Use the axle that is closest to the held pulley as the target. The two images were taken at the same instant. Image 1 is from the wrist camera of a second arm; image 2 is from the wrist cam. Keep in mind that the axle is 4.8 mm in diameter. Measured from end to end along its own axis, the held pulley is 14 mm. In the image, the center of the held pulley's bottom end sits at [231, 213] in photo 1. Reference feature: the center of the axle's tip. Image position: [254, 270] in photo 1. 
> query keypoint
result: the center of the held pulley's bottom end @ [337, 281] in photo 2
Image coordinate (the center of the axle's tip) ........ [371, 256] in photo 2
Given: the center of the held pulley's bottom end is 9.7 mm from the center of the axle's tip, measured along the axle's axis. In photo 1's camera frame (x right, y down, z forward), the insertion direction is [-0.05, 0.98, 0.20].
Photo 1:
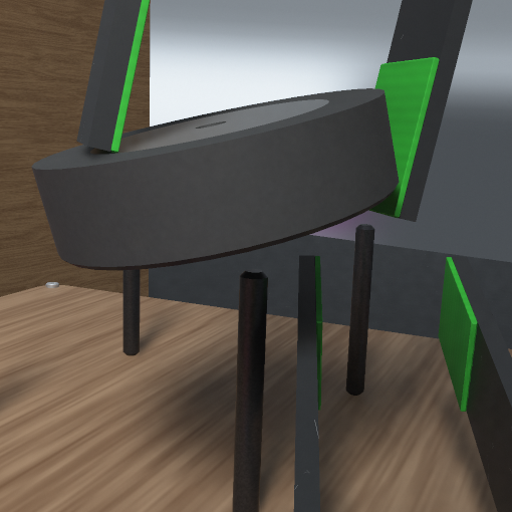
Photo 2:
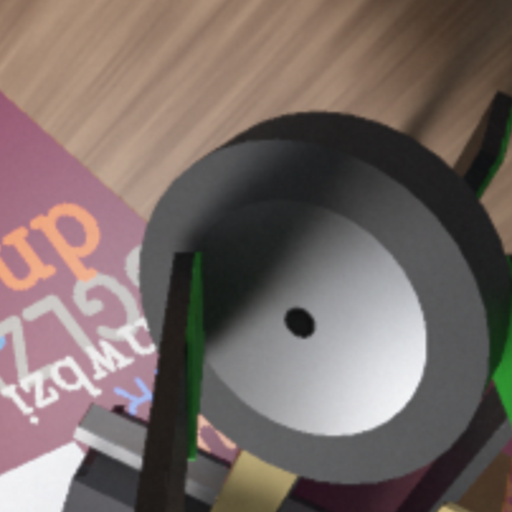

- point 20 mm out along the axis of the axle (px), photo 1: [258, 149]
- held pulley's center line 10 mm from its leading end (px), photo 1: [217, 152]
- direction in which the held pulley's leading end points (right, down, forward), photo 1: [0.19, 0.94, 0.29]
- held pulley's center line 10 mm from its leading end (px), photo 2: [312, 309]
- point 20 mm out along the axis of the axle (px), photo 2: [358, 315]
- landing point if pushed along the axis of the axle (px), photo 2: [344, 254]
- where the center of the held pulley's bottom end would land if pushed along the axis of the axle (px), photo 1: [229, 271]
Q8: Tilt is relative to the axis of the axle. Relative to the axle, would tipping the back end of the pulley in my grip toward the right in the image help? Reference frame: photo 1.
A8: Yes
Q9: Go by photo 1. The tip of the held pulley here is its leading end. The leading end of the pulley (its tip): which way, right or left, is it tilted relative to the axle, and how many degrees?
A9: Right, 14°
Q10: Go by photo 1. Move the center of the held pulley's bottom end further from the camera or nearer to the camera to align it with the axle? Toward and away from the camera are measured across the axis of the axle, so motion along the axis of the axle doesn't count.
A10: further
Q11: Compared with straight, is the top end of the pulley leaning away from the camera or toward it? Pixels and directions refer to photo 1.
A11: Toward
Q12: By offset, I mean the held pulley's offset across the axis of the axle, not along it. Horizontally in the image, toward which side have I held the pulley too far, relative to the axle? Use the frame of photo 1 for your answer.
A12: The left.
